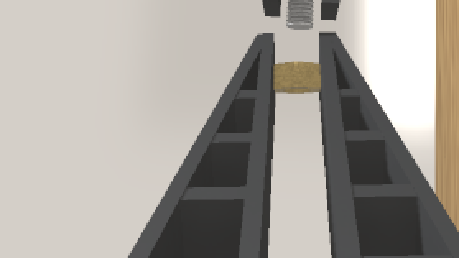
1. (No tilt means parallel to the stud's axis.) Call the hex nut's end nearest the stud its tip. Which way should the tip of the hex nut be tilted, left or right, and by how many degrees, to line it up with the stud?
Right, 4 degrees
